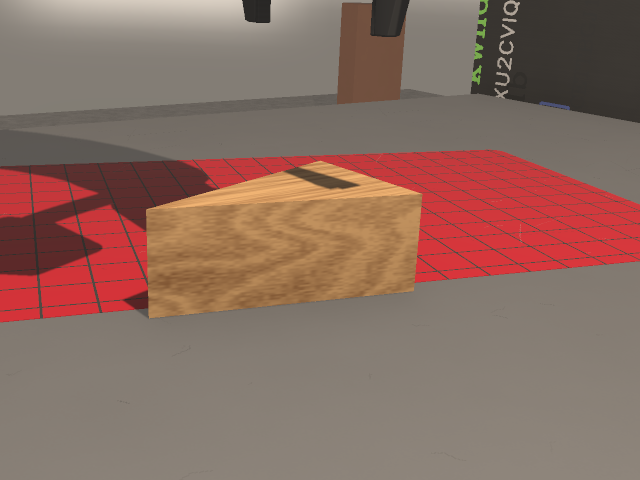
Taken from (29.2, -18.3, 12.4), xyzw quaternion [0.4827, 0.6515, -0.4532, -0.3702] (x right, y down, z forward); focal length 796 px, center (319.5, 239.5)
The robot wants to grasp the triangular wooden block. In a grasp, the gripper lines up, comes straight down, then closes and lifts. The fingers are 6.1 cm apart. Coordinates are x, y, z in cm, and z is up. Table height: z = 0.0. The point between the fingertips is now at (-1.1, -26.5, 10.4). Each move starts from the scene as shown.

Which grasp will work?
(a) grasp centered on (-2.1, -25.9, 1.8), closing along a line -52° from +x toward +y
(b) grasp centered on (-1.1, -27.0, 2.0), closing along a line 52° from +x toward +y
(b)
